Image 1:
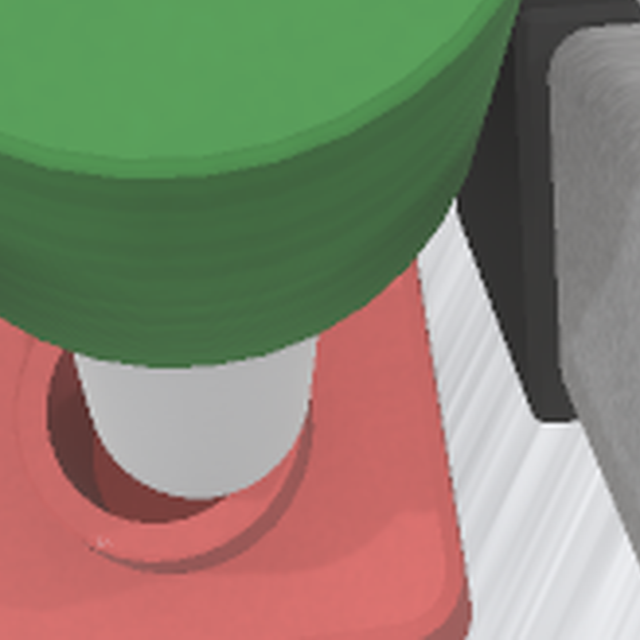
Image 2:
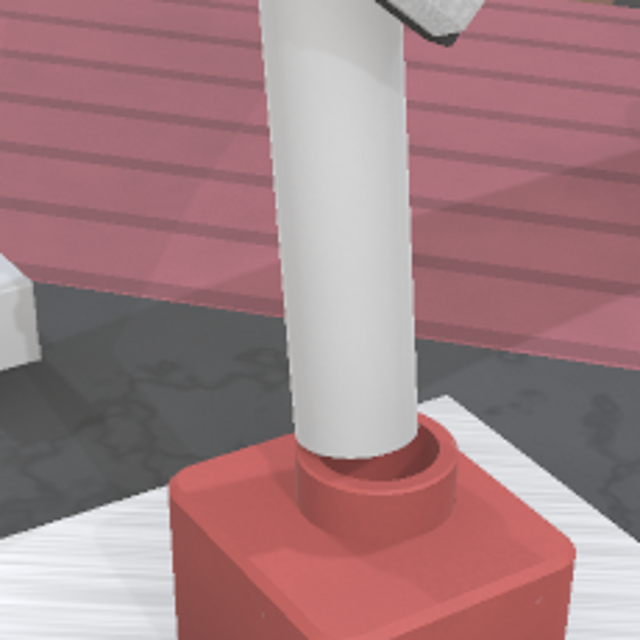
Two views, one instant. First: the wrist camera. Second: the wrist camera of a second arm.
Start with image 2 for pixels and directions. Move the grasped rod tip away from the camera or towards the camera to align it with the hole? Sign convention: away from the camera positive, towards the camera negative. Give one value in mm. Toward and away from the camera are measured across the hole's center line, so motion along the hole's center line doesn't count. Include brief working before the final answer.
Image 2: leading end at (356, 429), hole at (377, 446)
Image 1: leading end at (198, 382), hole at (156, 405)
Let g be the gap along the axis, d the offset away from image 2's camera, and s the offset to the right in image 2
s ≈ -2.7 mm
In image 2 it looks 2.1 mm out along the axis: 0.84 g + 0.54 d = 2.1
In image 1 it looks -0.7 mm out along the axis: 0.22 g - 0.9 d - 0.37 s = -0.7
Solving: g = 1.1 mm, d = 2.2 mm
So: -2.2
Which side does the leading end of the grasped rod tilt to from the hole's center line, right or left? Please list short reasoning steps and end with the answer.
Leading end at (356, 429)
50 mm back along its center line: (333, 41)
If it were straight, that would be at (365, 53)
The difference has a component of 32.9 px left
At about 8.79 px/mm, that's 32.9 / 8.79 = 3.7 mm
Its upper end leans asin(3.7 / 50) = 4° that way, so its leading end points right
So: right
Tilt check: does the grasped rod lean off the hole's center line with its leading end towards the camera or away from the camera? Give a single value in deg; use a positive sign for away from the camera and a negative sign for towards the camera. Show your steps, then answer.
If it were straight, the grasped rod would be seen about 58° from end-on
It's seen about 63° from end-on
Its upper end leans 63 - 58 = 5° away from the camera, so its leading end points towards the camera
So: -5
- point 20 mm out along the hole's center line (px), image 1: (112, 351)
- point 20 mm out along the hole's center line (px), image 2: (381, 309)
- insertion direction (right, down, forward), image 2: [-0.06, 0.80, 0.60]
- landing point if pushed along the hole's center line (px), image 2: (356, 436)
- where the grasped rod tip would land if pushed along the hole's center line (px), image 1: (200, 384)
